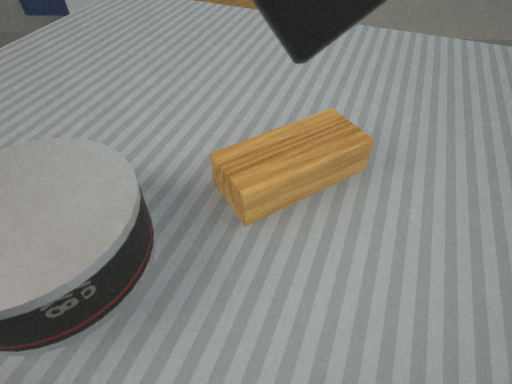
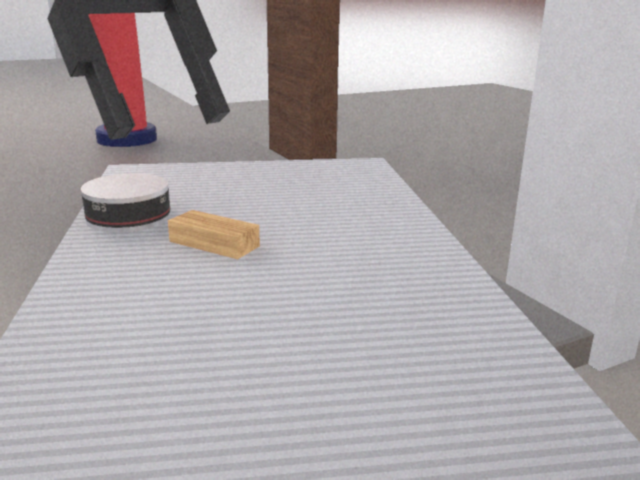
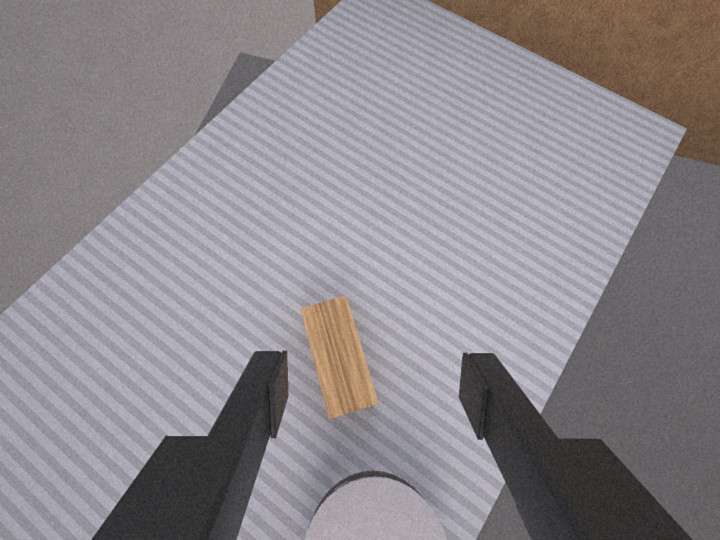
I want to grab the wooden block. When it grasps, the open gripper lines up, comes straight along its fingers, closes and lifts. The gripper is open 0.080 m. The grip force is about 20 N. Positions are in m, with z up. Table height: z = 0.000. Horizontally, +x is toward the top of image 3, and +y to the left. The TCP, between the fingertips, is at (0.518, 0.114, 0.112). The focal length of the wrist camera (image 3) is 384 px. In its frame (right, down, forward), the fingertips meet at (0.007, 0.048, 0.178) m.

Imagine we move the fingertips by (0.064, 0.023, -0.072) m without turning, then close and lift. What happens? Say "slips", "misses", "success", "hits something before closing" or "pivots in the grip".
misses
